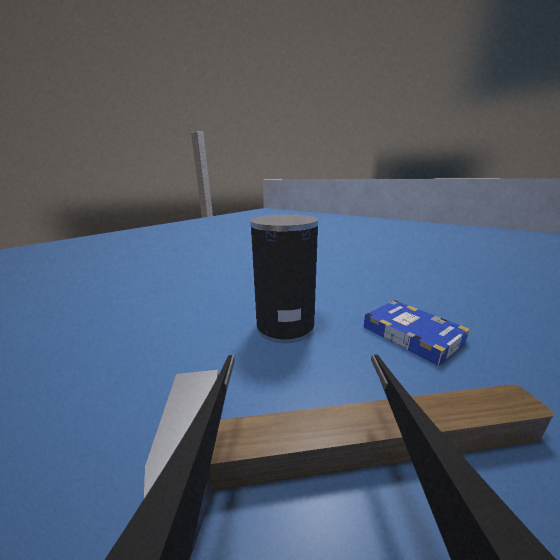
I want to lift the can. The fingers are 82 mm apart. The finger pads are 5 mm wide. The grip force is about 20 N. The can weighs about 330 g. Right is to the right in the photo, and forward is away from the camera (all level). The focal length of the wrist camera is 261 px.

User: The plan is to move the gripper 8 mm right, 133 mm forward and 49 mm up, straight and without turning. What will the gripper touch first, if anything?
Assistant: The can

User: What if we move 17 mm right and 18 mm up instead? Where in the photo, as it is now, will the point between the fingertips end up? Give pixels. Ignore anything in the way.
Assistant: [332, 331]

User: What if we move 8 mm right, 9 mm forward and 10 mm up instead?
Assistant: [314, 334]
